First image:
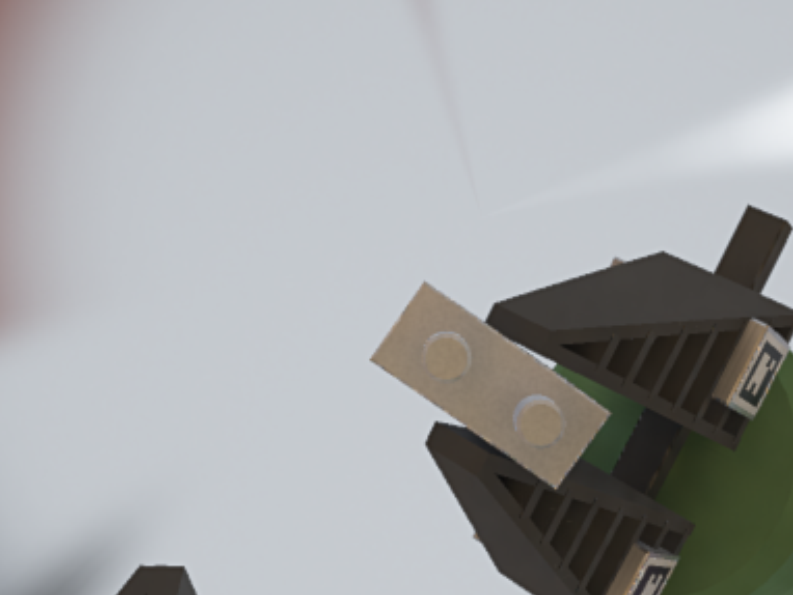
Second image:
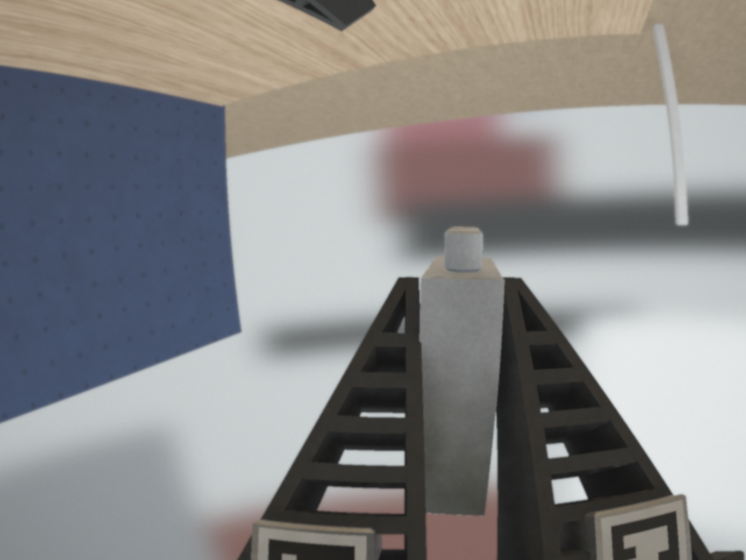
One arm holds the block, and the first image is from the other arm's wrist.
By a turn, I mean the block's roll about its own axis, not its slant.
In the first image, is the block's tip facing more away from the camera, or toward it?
toward
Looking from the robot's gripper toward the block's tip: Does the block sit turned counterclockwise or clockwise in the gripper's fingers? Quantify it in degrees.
counterclockwise, 9 degrees
